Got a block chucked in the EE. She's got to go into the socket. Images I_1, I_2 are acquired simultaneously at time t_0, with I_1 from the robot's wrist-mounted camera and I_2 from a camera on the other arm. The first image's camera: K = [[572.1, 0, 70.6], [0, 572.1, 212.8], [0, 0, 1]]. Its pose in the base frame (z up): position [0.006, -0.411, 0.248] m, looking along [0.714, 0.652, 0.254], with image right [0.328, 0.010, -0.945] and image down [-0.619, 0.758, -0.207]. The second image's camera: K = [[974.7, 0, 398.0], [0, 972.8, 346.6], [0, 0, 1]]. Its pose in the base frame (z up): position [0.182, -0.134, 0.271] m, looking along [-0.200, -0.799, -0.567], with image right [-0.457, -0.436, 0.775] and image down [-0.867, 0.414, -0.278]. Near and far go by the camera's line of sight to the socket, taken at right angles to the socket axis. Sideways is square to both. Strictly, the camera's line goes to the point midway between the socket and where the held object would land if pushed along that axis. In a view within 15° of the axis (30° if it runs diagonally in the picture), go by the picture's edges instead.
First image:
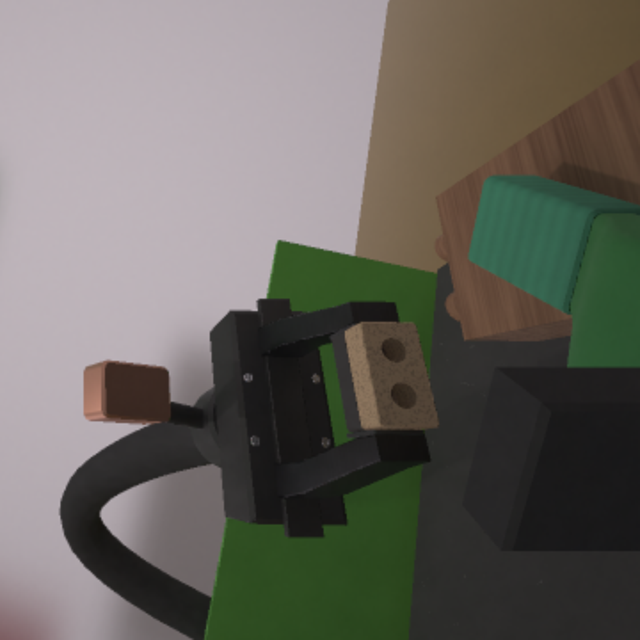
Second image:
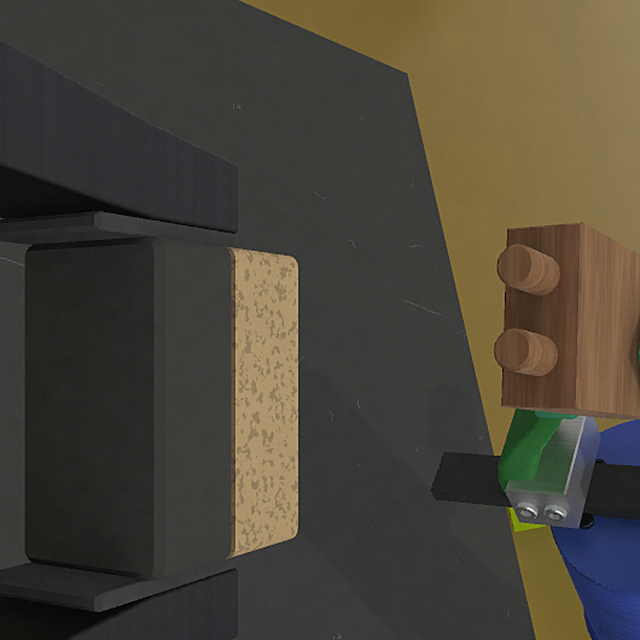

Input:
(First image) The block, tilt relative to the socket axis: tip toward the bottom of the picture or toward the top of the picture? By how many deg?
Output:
4° up

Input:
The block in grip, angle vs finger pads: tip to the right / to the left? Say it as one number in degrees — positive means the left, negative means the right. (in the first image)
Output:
-4

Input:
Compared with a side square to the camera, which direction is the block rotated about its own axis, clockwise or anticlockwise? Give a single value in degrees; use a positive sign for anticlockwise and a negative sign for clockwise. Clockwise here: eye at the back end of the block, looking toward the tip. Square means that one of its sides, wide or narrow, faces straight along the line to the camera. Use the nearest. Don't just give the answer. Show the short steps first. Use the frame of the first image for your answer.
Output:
Across its tip, its midline runs from [446, 234] to [463, 322]
Square to the camera, that would run from [429, 237] to [480, 319]
So it's rolled about 22° clockwise
Answer: -22

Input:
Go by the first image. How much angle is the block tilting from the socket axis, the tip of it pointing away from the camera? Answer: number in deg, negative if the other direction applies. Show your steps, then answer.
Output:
Tip at [454, 277]
50 mm back along its center line: [600, 219]
If it were straight, that would be at [612, 195]
The difference has a component of 23.9 px nearer to the camera
At about 4.48 px/mm, that's 23.9 / 4.48 = 5.3 mm
Its back end leans asin(5.3 / 50) = 6° that way, so its tip points further from the camera
Answer: 6

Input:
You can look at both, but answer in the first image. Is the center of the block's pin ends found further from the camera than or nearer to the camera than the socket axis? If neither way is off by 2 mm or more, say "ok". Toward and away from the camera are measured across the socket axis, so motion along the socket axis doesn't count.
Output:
Nearer
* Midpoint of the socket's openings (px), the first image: [398, 372]
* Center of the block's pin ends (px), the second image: [513, 307]
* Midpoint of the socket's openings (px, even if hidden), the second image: [234, 395]
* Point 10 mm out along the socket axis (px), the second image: [276, 392]
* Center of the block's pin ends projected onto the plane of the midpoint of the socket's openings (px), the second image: [332, 288]
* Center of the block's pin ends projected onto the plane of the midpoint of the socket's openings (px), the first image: [348, 332]

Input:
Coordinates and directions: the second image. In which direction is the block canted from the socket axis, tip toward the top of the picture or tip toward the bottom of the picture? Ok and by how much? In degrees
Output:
6° up

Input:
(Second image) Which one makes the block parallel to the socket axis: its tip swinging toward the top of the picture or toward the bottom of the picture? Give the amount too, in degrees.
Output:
6° down

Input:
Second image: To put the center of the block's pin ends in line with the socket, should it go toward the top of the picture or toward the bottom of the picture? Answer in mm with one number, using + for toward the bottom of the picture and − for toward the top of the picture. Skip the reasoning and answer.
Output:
14.4

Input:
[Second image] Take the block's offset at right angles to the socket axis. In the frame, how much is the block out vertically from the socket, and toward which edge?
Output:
14.4 mm, toward the top edge
